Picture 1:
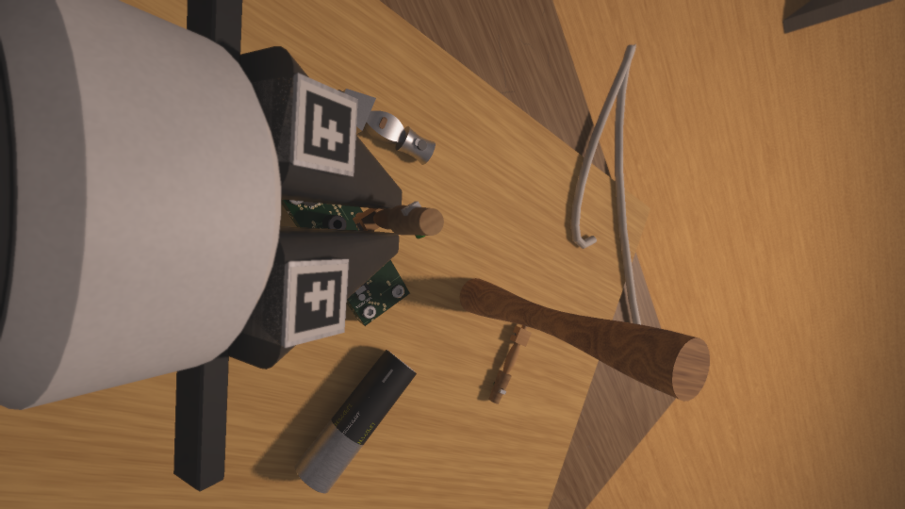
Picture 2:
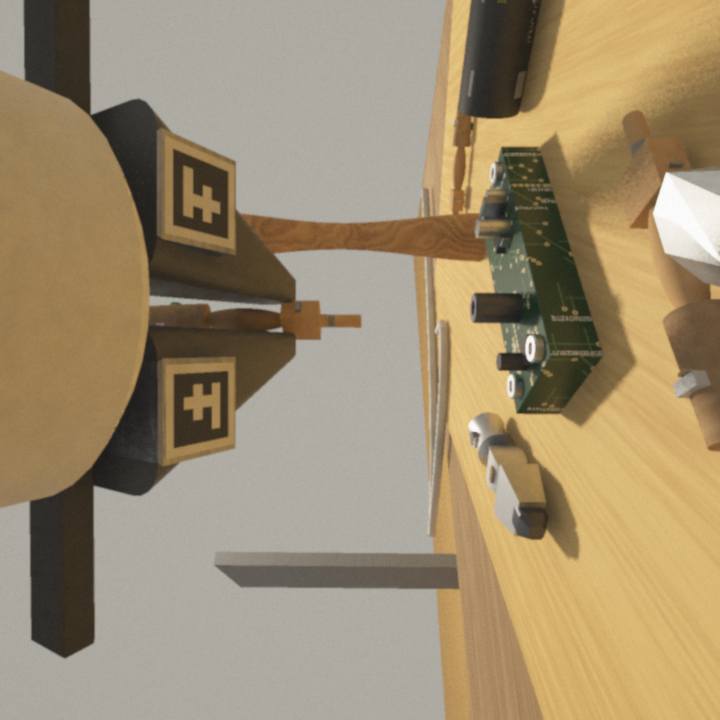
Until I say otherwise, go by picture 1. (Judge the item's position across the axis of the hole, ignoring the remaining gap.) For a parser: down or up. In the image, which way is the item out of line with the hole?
up
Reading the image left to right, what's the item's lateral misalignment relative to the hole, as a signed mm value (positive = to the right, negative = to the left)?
+0.9 mm
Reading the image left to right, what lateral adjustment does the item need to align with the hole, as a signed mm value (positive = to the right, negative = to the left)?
-0.9 mm
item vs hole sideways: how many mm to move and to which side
0.9 mm, left
